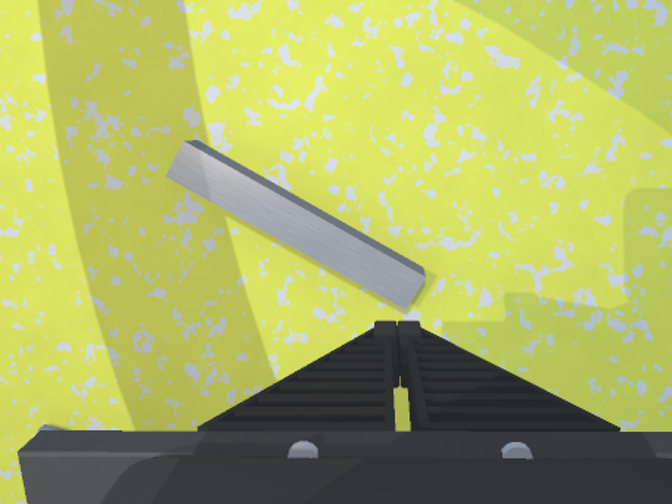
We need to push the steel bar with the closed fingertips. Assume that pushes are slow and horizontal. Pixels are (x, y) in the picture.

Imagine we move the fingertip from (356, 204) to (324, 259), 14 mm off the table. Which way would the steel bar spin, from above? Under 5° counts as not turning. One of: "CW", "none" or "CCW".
CW
